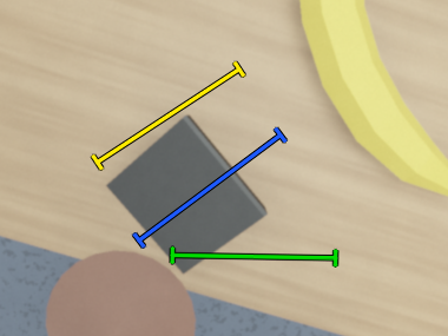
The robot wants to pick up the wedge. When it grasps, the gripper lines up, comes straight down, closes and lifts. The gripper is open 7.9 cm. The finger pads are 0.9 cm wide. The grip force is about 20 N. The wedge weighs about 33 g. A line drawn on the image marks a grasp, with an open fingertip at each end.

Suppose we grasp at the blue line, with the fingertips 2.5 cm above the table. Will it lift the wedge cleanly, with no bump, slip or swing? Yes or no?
No
